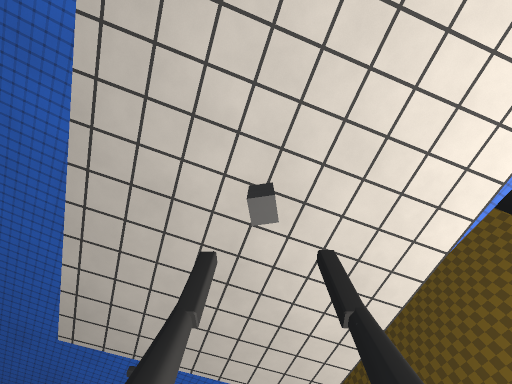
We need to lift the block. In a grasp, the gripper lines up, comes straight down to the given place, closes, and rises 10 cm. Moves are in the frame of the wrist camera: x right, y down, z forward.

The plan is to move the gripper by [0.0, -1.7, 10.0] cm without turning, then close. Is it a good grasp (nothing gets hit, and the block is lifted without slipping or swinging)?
Yes

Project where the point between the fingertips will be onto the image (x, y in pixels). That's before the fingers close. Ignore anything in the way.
[261, 209]

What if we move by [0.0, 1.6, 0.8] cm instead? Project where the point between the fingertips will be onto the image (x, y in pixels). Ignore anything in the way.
[266, 280]

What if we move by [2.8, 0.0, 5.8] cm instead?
[298, 234]

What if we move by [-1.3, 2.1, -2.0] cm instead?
[237, 319]

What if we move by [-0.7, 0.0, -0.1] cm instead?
[252, 257]
